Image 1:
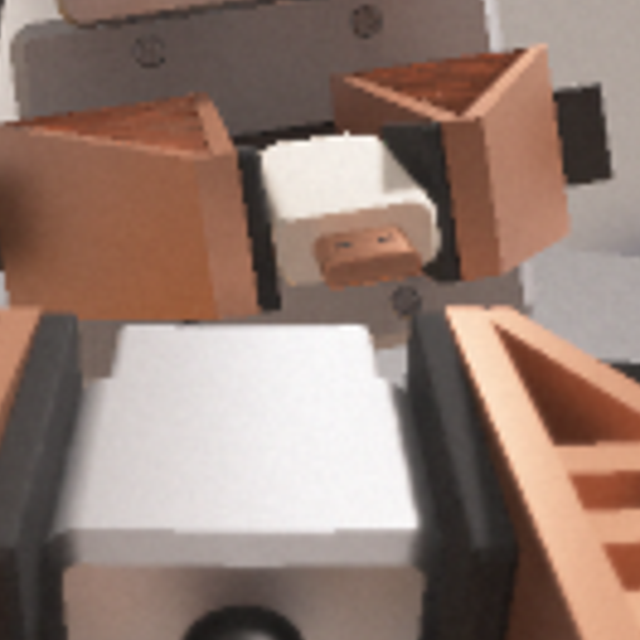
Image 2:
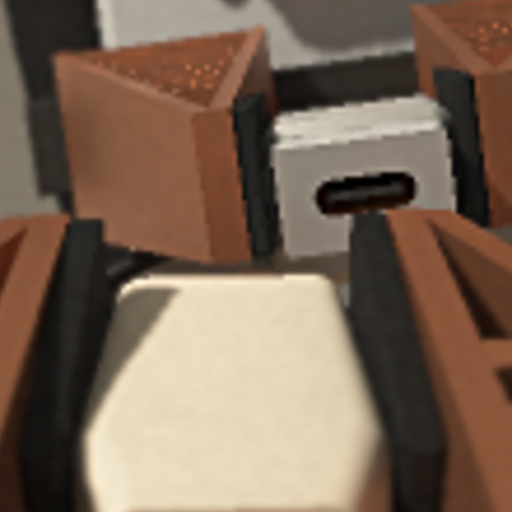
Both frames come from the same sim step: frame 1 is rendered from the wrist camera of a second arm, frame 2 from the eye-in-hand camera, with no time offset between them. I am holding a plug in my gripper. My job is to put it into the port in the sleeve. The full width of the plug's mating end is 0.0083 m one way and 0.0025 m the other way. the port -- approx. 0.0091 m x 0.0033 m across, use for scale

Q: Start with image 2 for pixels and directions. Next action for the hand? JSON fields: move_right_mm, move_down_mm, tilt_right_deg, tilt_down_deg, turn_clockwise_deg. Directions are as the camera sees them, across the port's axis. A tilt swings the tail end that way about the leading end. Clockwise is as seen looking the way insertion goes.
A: {"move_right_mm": 10.1, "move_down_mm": -3.5, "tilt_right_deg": -5, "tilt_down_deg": -5, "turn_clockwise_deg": -7}

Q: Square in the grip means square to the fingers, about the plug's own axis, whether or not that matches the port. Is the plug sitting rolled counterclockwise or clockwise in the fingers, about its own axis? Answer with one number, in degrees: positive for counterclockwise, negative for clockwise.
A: 0

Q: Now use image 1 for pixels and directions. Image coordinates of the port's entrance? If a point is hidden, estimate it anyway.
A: [243, 394]

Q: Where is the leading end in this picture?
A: [373, 269]

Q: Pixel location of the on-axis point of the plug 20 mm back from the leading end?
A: [336, 201]

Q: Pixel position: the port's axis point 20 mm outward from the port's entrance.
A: [243, 263]

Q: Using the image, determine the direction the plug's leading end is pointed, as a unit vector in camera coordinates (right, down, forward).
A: [0.07, 0.22, -0.97]

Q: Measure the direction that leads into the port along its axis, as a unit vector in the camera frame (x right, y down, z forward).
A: [-0.01, 0.31, -0.95]

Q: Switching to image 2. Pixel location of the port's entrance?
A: [366, 193]

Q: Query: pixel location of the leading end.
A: [228, 289]

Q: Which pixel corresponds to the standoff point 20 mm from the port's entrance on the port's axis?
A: [373, 233]

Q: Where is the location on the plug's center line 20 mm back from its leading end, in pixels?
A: [231, 401]

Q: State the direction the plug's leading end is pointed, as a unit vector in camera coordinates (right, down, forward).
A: [-0.03, -0.12, 0.99]

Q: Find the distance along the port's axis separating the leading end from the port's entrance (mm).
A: 23

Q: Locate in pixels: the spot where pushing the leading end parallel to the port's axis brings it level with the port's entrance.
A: [251, 231]

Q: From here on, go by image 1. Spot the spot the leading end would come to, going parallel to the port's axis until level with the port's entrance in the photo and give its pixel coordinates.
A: [406, 420]

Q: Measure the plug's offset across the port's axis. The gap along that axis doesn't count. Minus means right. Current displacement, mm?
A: -10 mm
